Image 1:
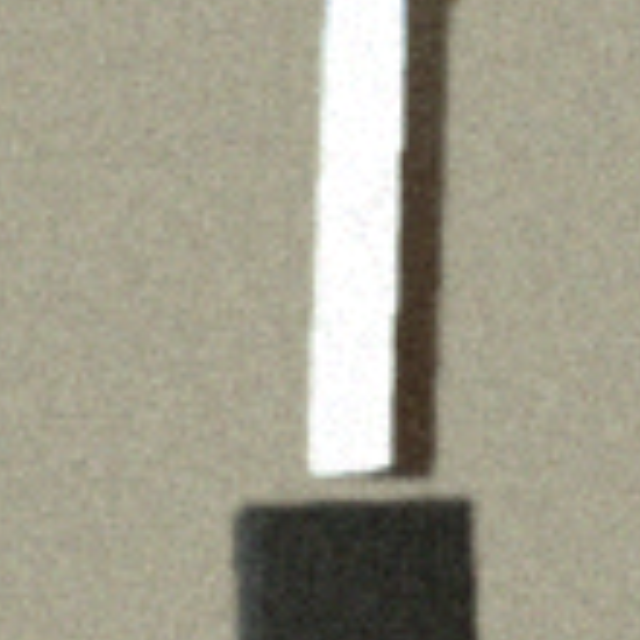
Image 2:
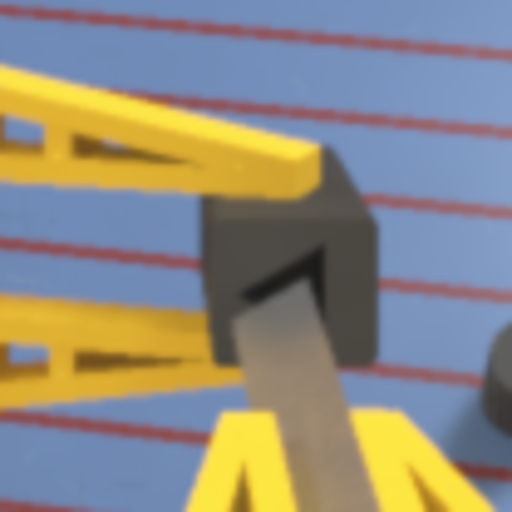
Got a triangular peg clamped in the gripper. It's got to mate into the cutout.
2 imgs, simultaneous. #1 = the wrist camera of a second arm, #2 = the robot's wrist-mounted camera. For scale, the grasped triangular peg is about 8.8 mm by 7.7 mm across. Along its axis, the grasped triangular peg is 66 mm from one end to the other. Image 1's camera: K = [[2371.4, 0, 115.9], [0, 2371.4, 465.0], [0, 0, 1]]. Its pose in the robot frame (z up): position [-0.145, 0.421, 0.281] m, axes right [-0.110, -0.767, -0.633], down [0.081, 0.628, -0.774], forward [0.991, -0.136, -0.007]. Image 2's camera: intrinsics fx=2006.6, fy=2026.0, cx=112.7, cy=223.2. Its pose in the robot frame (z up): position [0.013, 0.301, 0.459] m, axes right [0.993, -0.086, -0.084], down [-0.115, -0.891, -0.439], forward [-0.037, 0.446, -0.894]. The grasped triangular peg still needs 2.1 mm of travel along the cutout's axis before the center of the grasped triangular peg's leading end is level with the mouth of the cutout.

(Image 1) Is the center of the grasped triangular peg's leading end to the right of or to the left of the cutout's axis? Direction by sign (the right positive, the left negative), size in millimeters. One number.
2.3
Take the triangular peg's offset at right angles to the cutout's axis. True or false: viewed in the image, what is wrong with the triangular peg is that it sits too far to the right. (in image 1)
True
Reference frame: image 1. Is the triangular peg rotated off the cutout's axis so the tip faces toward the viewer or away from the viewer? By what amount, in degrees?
toward, 2 degrees
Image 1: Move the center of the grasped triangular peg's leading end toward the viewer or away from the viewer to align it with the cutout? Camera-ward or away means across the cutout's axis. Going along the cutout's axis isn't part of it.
away
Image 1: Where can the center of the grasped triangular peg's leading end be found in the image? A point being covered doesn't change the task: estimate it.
(377, 476)
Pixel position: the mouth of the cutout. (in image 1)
(347, 507)
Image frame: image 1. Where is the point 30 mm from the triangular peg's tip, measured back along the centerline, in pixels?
(392, 66)
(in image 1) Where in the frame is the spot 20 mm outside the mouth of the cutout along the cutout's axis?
(335, 234)
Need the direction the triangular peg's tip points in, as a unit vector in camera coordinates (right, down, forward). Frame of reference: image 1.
[-0.05, 0.99, -0.10]
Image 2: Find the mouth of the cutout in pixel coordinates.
(295, 294)
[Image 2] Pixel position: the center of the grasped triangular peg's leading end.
(280, 319)
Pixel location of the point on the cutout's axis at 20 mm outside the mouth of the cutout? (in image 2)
(311, 343)
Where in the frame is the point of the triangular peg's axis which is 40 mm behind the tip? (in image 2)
(321, 471)
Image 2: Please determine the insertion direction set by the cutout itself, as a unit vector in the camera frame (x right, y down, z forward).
[0.01, -0.20, 0.98]
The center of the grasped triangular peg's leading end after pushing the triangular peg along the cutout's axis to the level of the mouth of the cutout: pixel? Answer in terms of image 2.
(279, 314)
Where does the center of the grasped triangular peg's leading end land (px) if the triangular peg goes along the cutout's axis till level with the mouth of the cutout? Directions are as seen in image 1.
(378, 505)
